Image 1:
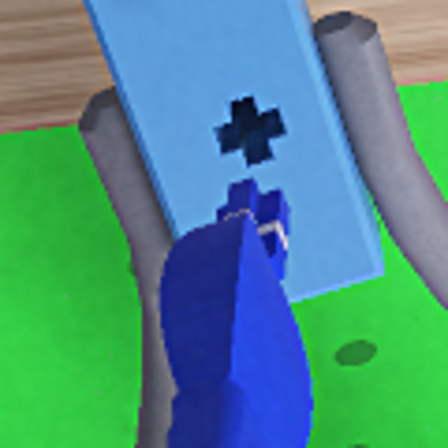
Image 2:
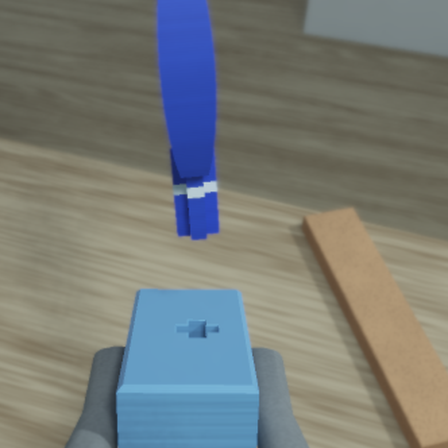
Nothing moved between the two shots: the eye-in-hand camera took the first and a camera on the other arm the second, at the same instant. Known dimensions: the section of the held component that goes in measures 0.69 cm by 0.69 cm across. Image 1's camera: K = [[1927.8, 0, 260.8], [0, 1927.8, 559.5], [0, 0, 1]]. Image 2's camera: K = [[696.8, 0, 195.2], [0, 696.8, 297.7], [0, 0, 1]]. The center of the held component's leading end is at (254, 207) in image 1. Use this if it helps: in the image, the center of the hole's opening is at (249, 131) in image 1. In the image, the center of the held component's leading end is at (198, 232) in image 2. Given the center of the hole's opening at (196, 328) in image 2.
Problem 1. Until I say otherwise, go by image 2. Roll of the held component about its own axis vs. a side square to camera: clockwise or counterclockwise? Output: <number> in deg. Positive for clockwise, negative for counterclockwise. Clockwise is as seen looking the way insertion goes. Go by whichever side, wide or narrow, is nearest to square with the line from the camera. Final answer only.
-2
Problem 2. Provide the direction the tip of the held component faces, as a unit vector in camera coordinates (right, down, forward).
[0.07, 0.89, 0.46]
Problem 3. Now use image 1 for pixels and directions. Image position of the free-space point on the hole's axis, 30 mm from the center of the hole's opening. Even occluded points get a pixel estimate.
(248, 238)
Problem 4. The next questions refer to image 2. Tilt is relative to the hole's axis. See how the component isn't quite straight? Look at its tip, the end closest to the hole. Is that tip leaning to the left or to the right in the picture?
Right
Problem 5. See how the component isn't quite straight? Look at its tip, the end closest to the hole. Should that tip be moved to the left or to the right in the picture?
Left
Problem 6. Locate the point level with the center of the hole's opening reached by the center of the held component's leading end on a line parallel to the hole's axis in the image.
(196, 332)
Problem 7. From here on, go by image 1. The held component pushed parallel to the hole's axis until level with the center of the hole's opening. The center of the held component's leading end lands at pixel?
(254, 145)
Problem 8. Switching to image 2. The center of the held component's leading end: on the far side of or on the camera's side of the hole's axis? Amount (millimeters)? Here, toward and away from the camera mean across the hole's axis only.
2 mm to the camera's side
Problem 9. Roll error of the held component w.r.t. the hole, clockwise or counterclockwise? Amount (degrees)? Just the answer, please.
3° counterclockwise
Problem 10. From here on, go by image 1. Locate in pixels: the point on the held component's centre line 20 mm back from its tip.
(242, 309)
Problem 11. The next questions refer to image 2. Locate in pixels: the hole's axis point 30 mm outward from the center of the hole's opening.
(199, 159)
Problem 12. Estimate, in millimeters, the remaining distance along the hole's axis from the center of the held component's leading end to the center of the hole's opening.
18 mm
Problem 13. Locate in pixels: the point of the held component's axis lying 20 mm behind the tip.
(188, 110)
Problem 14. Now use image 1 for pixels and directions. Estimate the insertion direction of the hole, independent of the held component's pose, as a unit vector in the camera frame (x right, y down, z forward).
[0.00, -0.53, 0.85]
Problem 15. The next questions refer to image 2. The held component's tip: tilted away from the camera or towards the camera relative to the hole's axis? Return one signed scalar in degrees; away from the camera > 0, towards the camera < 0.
5
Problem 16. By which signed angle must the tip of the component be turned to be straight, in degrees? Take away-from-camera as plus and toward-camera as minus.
-5°
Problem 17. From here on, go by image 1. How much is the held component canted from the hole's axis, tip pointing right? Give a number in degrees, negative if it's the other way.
3
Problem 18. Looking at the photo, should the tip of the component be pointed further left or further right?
It should be pointed further left.
